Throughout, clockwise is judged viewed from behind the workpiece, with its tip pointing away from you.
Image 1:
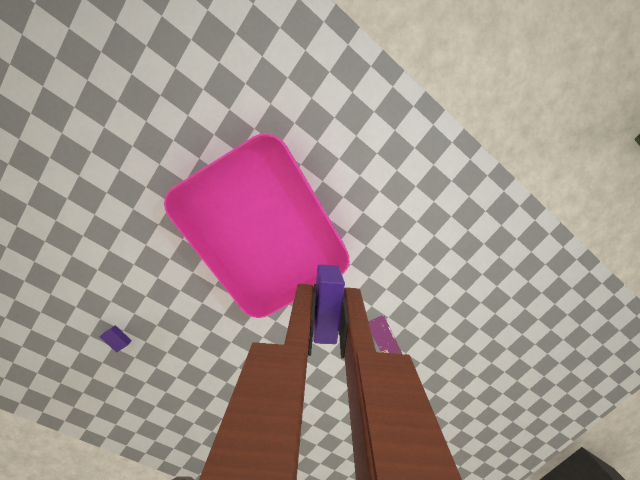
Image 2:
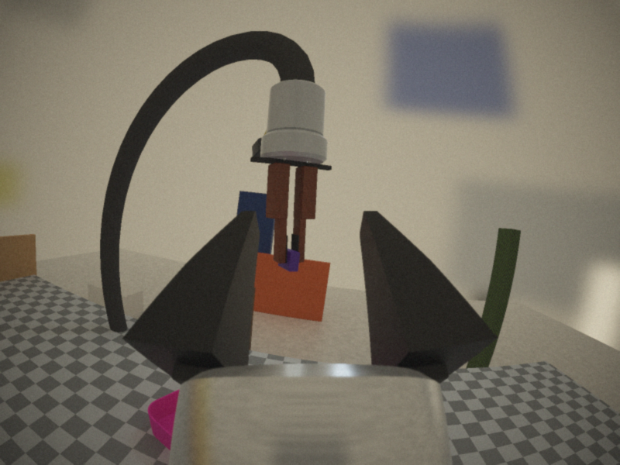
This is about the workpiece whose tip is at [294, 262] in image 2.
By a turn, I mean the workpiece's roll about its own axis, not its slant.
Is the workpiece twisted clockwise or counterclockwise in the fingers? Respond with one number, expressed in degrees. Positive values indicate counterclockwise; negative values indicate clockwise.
5

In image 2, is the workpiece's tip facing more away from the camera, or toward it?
toward

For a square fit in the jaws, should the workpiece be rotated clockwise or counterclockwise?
clockwise
